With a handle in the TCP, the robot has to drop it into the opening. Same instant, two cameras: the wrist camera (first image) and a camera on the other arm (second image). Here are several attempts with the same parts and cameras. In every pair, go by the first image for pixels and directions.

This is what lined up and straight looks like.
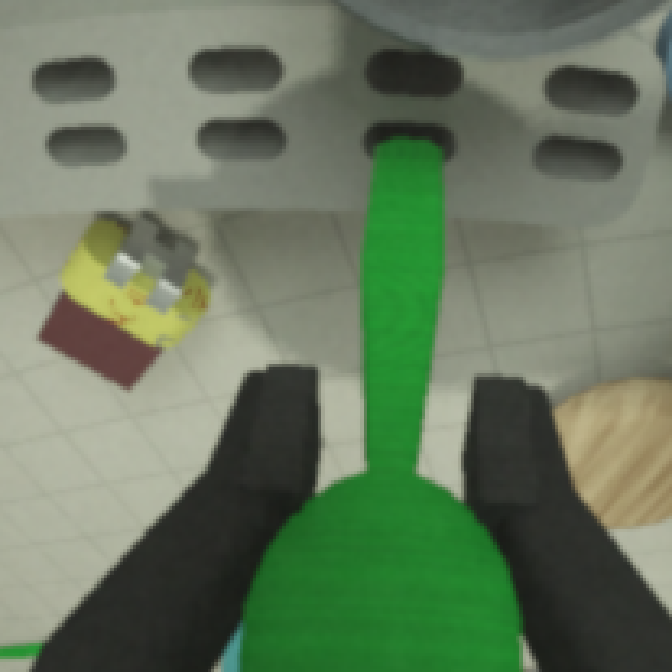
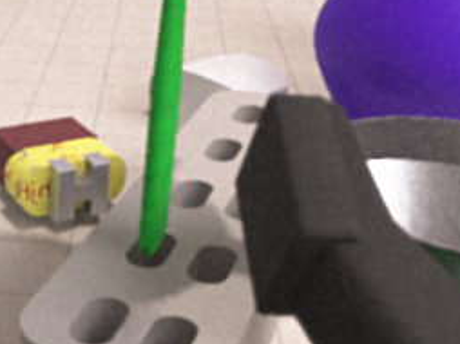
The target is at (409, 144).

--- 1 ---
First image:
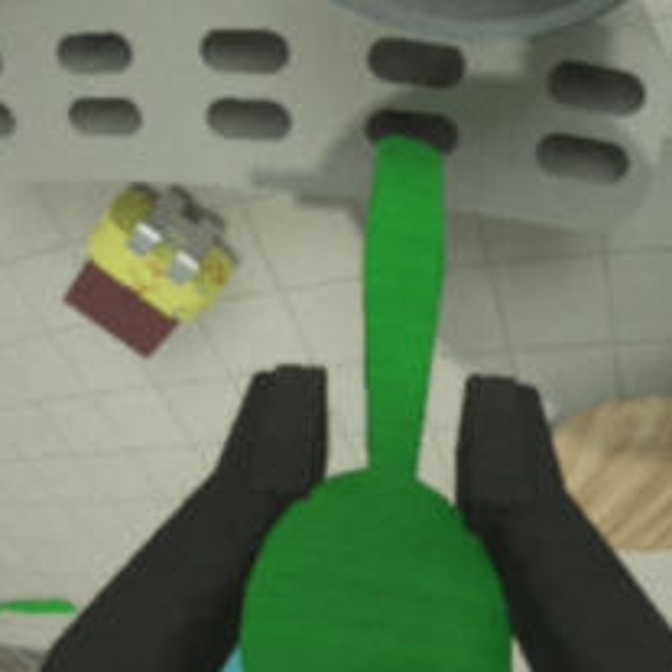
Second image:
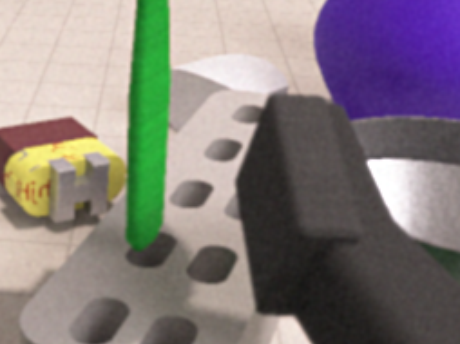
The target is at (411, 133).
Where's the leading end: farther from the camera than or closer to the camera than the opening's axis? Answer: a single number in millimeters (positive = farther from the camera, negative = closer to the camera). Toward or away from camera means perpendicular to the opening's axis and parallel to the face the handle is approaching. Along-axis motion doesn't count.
+1.9

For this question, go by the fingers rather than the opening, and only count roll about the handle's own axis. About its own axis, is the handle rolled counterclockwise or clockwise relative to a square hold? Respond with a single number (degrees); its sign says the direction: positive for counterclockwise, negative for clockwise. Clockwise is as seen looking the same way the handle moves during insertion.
-15

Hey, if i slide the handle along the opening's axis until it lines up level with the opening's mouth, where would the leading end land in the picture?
(411, 142)

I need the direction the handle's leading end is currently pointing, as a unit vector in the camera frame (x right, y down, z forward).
[0.03, -0.79, 0.61]

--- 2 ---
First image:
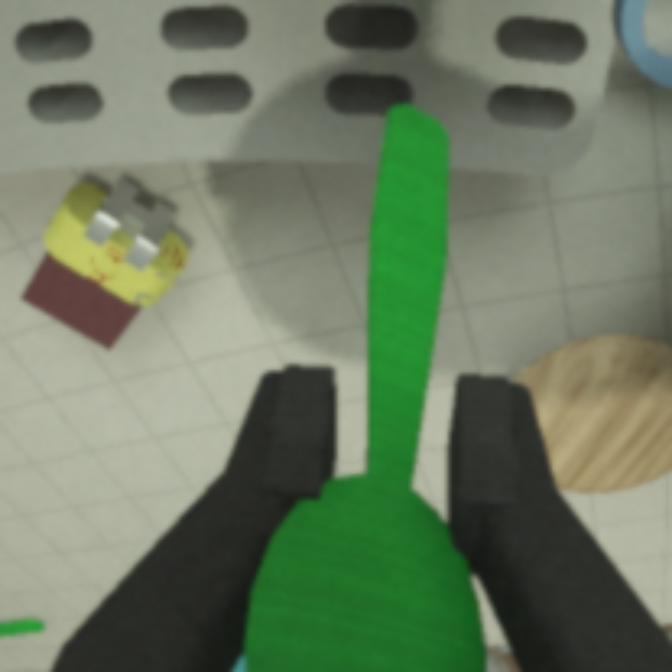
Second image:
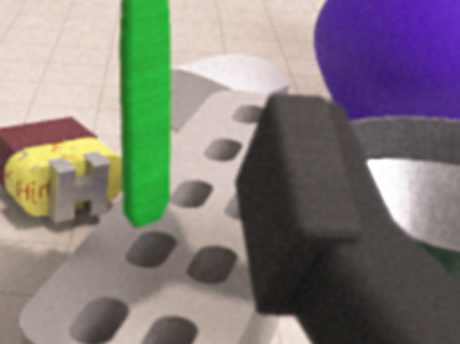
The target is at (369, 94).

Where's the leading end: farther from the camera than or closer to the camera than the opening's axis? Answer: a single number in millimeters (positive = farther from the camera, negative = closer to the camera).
-2.0

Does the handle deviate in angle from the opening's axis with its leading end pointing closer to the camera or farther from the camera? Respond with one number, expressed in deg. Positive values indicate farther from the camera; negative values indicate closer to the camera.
-5

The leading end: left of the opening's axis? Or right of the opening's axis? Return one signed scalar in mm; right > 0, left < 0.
+10.2

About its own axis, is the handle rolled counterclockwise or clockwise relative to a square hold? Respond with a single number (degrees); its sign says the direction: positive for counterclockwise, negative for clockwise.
-28

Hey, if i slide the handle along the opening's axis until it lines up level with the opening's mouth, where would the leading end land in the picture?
(420, 91)

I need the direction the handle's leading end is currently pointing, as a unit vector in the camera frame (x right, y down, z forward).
[0.05, -0.84, 0.54]

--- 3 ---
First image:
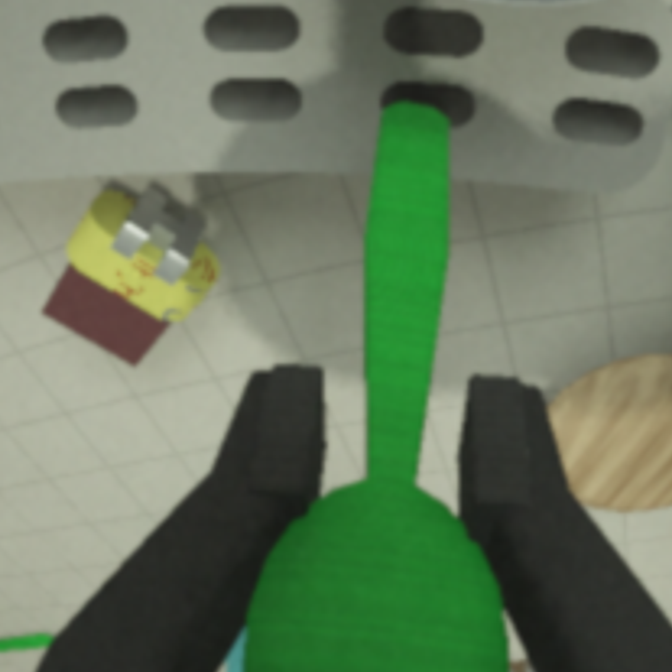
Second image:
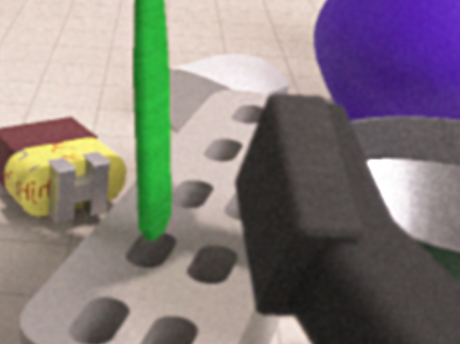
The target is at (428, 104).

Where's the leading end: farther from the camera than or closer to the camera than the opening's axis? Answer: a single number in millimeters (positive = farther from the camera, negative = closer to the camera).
-0.1

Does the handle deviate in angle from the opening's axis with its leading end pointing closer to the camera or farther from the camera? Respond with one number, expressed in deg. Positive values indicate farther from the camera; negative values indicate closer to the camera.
-6

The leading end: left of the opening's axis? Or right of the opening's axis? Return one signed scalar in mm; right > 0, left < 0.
-2.2

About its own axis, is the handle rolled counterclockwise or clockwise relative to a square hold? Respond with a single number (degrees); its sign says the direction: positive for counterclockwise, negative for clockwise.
-9

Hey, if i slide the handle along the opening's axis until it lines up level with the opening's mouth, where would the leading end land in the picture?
(416, 104)

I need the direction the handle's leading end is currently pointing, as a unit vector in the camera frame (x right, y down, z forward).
[0.04, -0.85, 0.52]
